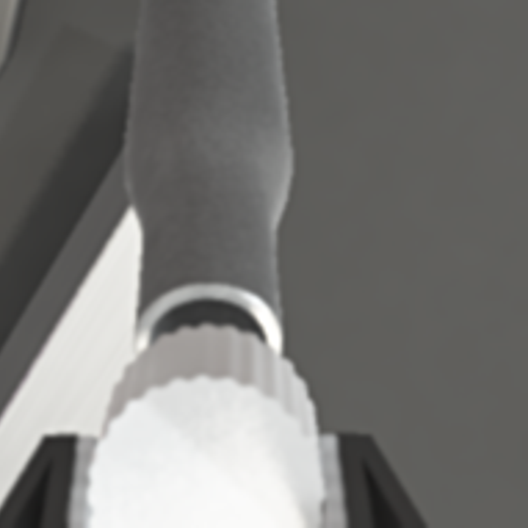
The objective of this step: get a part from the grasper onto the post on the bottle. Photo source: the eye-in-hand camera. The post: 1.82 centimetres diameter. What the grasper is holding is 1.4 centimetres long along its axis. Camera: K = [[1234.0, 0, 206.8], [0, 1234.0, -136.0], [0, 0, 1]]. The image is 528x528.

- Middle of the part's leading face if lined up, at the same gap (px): x=208, y=452
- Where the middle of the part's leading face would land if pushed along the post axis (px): x=209, y=327
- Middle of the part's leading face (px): x=210, y=430
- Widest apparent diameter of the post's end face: 149 px
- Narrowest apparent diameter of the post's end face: 118 px
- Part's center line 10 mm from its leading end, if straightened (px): x=210, y=508
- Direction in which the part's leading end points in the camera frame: [0.03, 0.01, 1.00]
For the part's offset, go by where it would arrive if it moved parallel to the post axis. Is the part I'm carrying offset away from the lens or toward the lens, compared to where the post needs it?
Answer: It's offset toward the lens.
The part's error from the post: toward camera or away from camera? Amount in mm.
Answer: Toward camera, 3 mm.
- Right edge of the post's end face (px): x=282, y=346
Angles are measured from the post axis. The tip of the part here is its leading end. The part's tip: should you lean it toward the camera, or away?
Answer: toward
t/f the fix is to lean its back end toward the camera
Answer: false
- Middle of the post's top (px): x=207, y=347
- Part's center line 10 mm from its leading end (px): x=207, y=475
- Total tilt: 22 degrees
